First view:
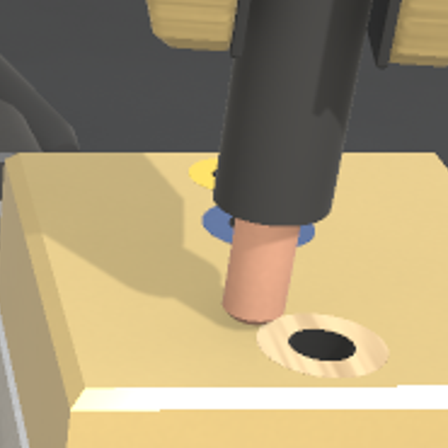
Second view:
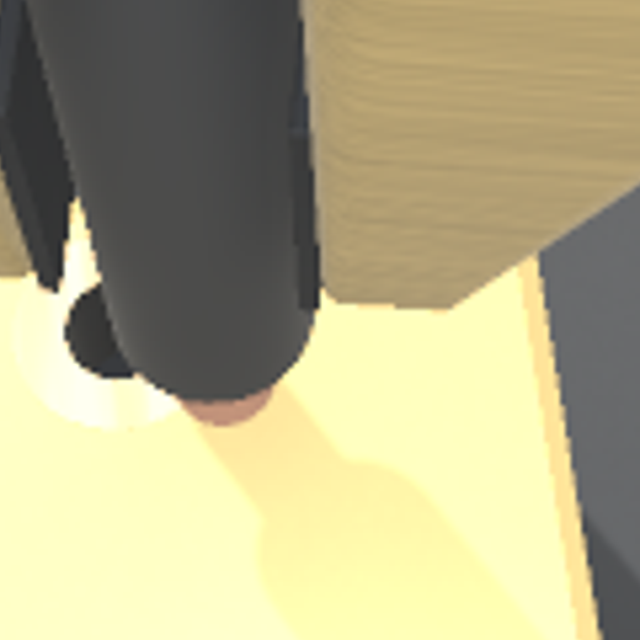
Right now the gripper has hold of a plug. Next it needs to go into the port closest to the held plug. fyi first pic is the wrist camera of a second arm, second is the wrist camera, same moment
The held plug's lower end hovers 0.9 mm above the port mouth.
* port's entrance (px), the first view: (321, 345)
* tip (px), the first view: (251, 314)
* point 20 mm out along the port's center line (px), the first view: (366, 129)
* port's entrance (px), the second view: (118, 329)
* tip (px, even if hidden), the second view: (224, 382)
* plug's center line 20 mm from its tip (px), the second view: (202, 234)
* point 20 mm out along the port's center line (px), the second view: (78, 176)
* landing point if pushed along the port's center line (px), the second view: (225, 387)
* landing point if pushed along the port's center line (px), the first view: (250, 323)
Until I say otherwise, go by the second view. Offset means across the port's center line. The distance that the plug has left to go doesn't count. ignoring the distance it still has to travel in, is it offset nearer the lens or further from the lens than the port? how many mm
nearer the lens, 4.5 mm
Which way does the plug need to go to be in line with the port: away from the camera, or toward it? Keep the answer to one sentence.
It needs to go away from the camera.
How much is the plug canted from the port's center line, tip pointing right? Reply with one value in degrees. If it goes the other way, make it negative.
0
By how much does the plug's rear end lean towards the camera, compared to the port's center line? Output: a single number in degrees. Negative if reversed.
0
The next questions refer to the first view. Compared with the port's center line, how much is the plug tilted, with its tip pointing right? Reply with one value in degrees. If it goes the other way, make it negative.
0
